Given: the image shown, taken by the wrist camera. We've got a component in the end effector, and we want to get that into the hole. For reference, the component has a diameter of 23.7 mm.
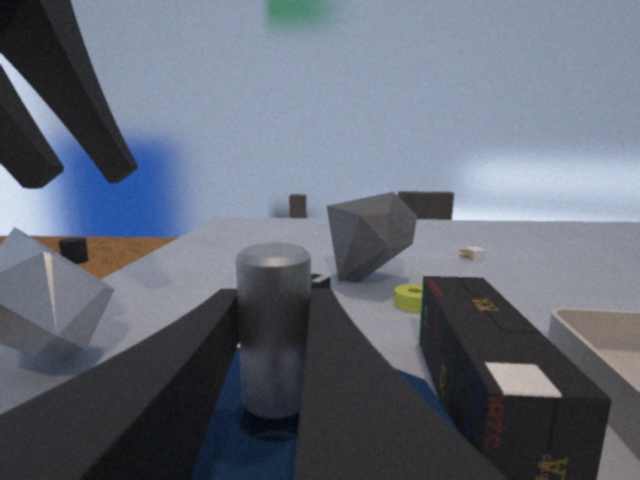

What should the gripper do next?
It's lined up and straight, so slide it straight in.
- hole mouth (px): (279, 410)
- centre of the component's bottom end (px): (277, 399)
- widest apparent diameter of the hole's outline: 76 px
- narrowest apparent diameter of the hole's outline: 48 px
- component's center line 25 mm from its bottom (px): (275, 332)
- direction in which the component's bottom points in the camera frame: [0.00, 0.98, 0.22]
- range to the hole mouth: 14.7 cm
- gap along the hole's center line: 0.0037 m
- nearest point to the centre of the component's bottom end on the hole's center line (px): (278, 400)
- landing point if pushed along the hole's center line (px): (277, 409)
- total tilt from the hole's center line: 0°
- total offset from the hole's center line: 0.0009 m
